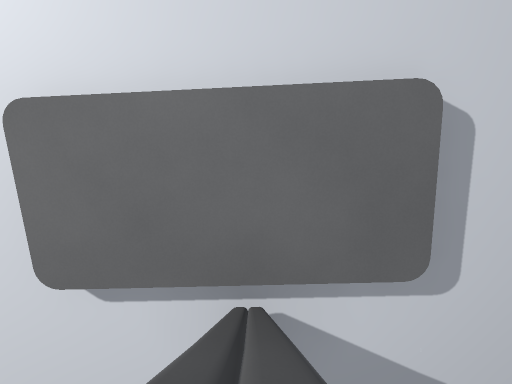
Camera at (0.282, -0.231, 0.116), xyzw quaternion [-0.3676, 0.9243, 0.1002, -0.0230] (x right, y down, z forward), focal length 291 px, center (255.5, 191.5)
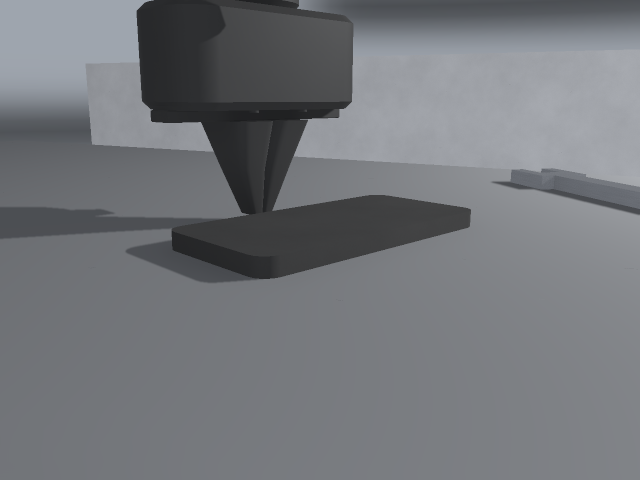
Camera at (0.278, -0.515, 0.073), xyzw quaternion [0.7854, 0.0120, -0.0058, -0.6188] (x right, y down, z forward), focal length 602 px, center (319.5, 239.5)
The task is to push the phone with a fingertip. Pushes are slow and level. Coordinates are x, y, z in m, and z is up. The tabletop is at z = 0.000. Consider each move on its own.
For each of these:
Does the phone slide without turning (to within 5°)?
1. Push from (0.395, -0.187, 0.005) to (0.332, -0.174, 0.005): No.
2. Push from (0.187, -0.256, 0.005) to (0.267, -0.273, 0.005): No.
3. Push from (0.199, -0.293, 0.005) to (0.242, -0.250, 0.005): Yes.
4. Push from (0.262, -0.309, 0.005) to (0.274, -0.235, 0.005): No.
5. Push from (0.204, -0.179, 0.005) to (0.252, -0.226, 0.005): No.
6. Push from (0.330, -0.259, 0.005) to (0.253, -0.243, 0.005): No.
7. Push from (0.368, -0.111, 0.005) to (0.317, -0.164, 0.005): Yes.
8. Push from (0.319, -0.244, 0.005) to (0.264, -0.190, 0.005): Yes.
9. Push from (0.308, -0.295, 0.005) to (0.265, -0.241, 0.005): No.
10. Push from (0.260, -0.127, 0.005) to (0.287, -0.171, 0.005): No.
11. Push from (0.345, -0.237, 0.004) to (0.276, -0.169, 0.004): No.
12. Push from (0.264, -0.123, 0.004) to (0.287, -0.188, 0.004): No.
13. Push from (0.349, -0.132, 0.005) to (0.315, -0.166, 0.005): Yes.
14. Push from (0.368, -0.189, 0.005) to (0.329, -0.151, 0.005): No.
